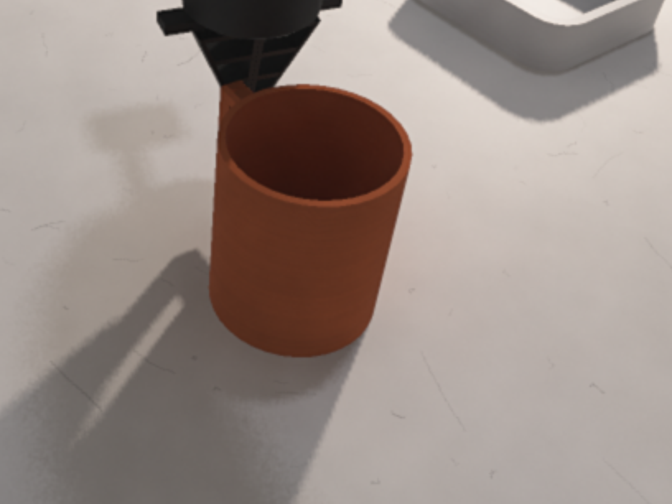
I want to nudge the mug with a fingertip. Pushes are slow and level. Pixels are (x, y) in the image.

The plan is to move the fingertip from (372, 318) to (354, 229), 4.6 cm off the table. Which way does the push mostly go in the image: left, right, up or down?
up

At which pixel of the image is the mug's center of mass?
(293, 224)

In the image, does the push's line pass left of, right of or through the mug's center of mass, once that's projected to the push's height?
Right of it

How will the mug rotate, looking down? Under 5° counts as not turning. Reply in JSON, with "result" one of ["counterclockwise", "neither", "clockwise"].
{"result": "counterclockwise"}
